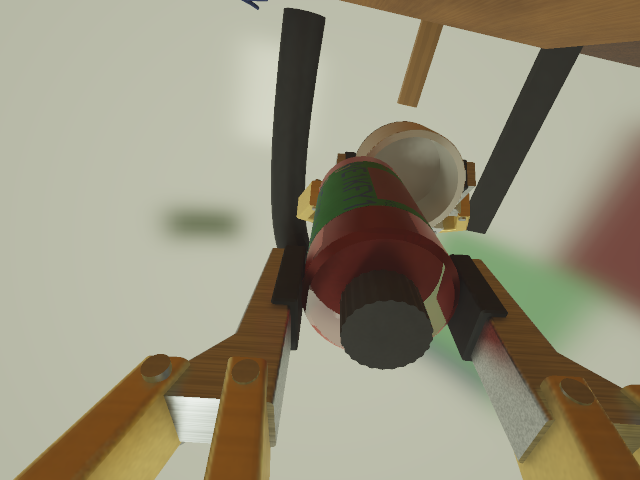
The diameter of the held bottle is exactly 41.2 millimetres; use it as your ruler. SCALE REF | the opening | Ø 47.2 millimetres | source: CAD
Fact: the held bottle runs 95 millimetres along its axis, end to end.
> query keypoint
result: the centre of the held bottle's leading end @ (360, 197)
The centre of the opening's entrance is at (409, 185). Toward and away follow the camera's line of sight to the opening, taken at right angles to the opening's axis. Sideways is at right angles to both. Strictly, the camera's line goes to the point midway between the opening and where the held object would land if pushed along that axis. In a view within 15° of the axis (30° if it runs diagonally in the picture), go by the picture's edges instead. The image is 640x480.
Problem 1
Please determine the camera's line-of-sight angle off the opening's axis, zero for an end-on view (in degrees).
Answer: 21 degrees
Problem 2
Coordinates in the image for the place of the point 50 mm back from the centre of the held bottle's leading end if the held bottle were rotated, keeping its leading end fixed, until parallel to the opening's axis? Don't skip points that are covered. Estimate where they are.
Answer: (368, 244)
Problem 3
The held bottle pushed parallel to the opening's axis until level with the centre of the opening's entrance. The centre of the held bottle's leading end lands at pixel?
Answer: (359, 193)
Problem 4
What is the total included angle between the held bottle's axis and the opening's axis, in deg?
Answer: 0 degrees
